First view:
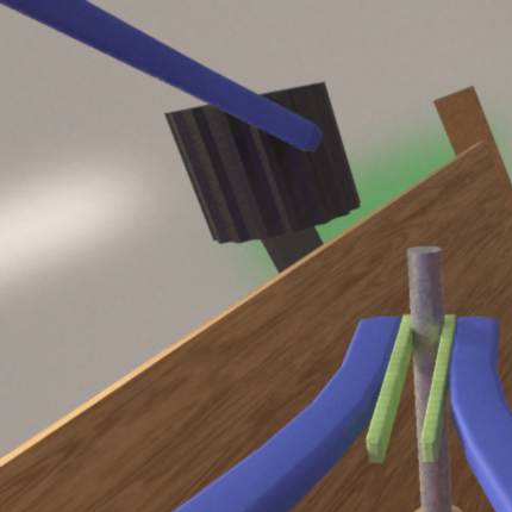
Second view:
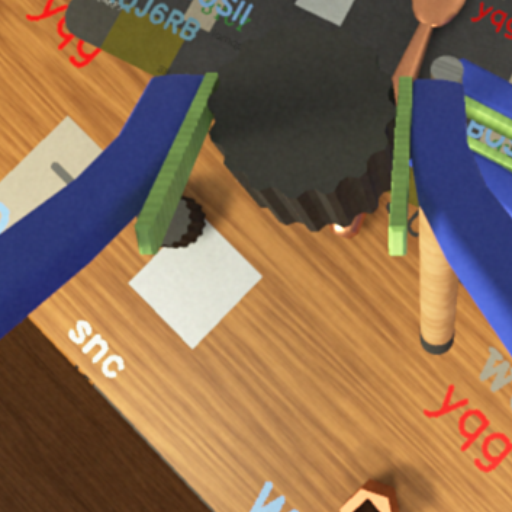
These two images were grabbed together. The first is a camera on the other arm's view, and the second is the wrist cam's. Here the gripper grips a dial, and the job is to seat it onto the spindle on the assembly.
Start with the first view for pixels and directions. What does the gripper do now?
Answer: Tilt the dial's rear end 12° to the right, pivoting on its leading end. Move the dial 23 mm to the right and 16 mm toward the viewer. Then slide it straight on.
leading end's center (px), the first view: (289, 220)
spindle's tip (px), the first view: (424, 249)
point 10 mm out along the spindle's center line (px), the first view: (421, 191)
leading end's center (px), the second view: (322, 152)
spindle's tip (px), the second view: (447, 69)
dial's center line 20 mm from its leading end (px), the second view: (304, 111)
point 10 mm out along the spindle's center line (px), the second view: (448, 36)
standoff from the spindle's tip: 3 mm
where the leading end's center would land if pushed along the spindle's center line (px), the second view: (324, 161)
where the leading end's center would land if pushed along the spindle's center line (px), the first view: (290, 236)
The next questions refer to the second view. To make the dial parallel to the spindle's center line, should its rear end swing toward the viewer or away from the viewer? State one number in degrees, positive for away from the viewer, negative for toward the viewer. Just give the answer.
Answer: 12
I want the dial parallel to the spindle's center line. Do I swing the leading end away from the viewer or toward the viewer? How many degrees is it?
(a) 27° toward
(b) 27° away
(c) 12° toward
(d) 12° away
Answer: c
